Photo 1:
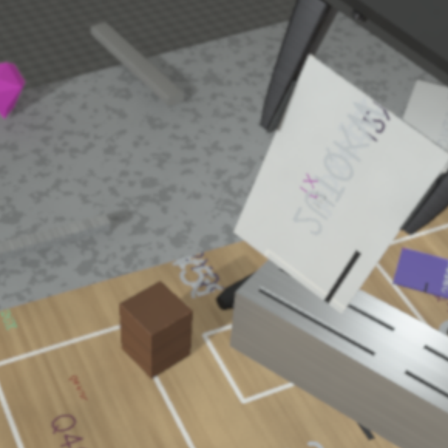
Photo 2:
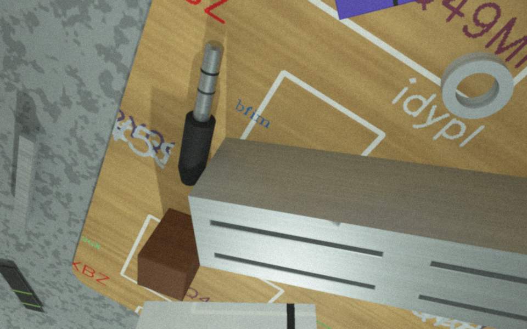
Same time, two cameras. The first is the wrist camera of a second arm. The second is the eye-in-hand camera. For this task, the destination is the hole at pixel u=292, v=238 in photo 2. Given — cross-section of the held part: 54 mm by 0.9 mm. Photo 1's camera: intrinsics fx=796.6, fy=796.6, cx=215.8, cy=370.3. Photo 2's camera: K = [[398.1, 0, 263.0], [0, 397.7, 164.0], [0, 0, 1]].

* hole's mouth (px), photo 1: [335, 297]
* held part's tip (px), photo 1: [287, 272]
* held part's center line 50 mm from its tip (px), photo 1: [335, 185]
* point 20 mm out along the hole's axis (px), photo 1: [344, 263]
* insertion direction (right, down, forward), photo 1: [-0.06, 0.61, 0.79]
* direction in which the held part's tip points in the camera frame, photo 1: [-0.26, 0.50, 0.83]
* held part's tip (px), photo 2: [229, 302]
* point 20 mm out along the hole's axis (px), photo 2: [277, 290]
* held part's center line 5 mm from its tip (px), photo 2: [227, 316]
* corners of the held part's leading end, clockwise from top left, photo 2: [149, 300], [310, 303], [310, 305], [149, 302]
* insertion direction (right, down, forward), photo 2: [0.26, -0.58, 0.77]
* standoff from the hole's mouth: 17 mm
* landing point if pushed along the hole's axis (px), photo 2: [245, 261]
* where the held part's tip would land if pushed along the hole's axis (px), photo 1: [282, 301]

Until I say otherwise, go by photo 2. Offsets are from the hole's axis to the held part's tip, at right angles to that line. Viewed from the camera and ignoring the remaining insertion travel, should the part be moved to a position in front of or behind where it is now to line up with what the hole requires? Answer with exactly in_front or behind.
in_front

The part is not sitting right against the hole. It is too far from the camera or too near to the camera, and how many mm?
Too far from the camera, by 19 mm.

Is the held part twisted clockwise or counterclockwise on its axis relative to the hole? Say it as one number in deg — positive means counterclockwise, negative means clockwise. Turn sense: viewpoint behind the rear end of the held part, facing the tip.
1

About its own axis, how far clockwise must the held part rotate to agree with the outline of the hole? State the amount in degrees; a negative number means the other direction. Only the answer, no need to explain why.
1

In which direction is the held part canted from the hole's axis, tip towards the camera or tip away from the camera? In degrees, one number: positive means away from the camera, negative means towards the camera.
5

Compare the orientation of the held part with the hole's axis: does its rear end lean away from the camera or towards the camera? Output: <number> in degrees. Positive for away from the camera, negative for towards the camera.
-5

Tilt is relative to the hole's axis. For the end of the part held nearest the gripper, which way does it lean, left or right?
right

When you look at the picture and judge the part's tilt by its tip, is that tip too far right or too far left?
The tip is too far left.
